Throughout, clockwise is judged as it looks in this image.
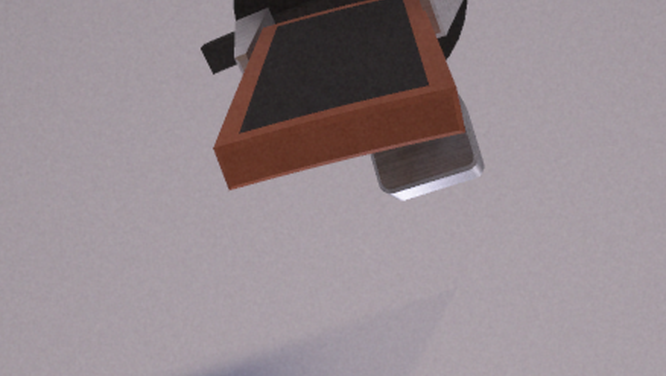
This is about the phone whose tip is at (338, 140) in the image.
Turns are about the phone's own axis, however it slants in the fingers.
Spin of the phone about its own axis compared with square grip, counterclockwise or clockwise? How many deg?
Clockwise, 7 degrees
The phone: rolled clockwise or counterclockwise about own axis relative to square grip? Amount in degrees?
Clockwise, 7 degrees
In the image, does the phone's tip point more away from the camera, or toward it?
Toward
